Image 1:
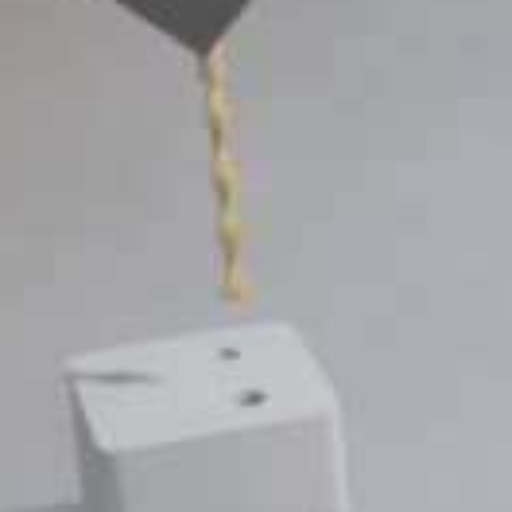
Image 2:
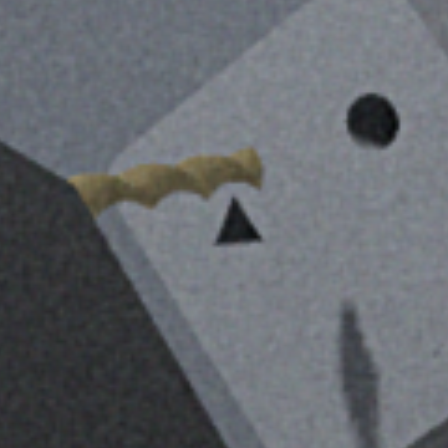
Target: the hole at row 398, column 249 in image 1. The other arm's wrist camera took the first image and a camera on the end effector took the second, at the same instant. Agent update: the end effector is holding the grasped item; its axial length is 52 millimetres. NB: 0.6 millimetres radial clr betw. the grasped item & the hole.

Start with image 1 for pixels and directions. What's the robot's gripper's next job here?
Swing the grasped item's tail end 2° nearer to the camera, pivoting on its leading end. Move the grasped item 1 mm to the right and 5 mm nearer to the camera. Then push it straight in.
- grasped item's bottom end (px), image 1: (234, 298)
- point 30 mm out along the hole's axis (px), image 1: (229, 175)
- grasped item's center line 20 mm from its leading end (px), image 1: (218, 147)
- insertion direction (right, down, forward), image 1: [0.06, 0.94, 0.33]
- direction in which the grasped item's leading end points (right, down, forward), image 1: [0.08, 0.95, 0.29]
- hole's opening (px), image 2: (372, 122)
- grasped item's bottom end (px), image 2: (254, 168)
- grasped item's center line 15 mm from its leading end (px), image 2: (152, 186)
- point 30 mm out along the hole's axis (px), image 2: (192, 139)
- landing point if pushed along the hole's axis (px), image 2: (320, 160)
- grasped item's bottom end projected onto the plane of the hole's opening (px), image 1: (242, 381)

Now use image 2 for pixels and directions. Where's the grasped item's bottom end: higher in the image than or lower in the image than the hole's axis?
lower

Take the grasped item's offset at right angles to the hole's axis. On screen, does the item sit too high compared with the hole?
No
